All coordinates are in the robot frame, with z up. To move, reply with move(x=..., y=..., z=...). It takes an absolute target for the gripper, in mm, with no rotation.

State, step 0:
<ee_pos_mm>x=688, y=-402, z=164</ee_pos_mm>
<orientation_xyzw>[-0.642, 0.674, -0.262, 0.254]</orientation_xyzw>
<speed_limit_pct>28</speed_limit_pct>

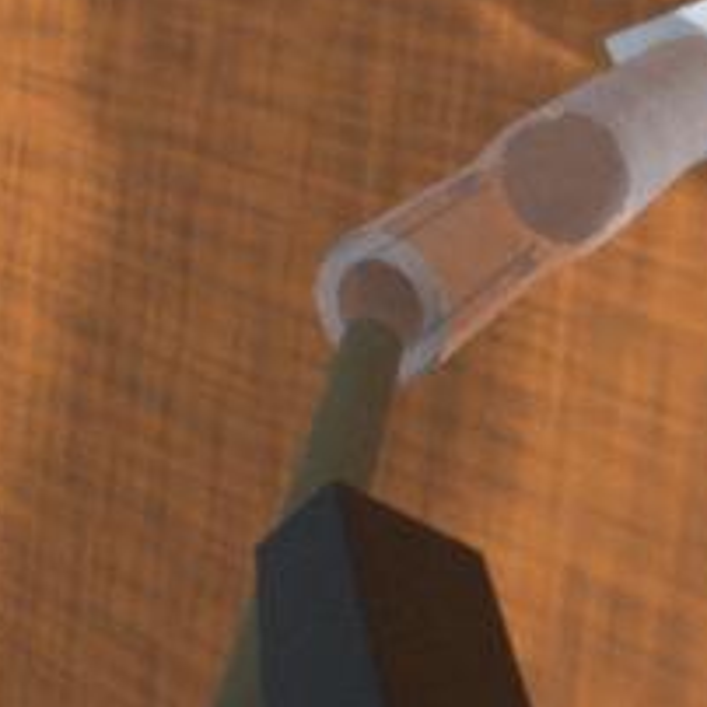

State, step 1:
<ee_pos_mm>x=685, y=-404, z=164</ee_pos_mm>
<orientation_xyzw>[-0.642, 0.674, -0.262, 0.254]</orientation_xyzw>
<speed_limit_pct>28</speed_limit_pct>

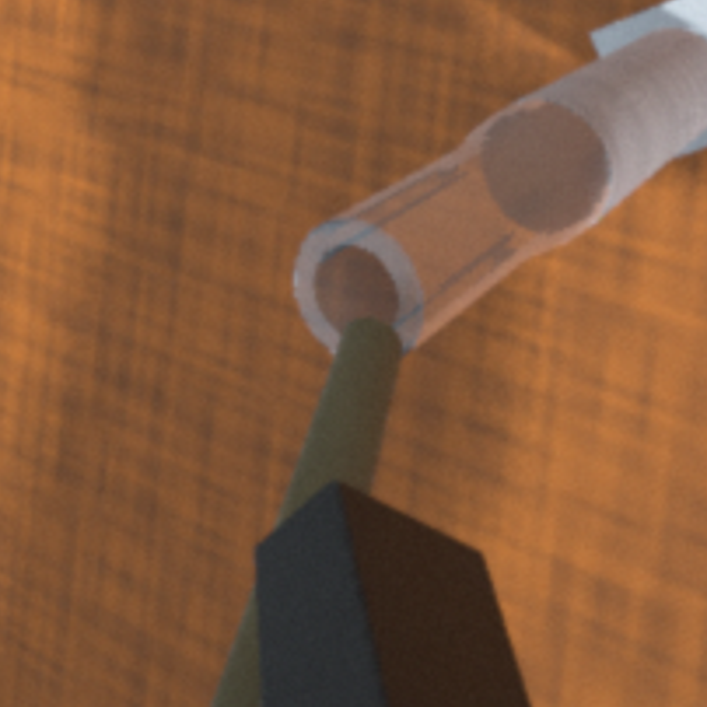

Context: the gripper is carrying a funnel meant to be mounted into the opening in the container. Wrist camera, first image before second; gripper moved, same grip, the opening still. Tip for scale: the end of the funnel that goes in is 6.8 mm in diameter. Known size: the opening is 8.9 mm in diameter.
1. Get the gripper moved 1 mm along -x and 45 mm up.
move(x=684, y=-404, z=209)
